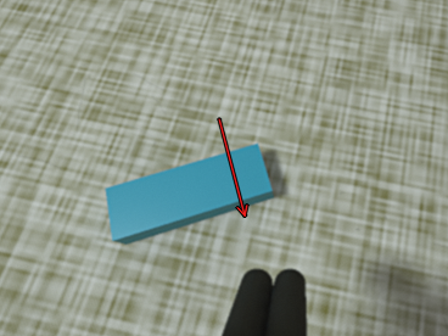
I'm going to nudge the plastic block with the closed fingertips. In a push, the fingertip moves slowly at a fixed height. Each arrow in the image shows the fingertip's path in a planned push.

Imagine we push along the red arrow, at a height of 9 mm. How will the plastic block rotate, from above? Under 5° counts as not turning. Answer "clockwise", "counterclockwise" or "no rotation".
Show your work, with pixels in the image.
The push goes from (219, 119) to (244, 215).
In the image, it goes mostly down.
The center of mass is at (192, 193).
The push's line passes right of the center of mass.
Pushing down, right of the center of mass, turns it clockwise.
Answer: clockwise
